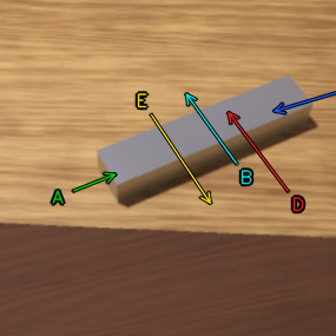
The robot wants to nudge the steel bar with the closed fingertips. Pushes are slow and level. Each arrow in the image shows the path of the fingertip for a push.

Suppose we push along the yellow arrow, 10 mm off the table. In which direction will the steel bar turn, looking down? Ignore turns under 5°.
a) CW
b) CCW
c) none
b
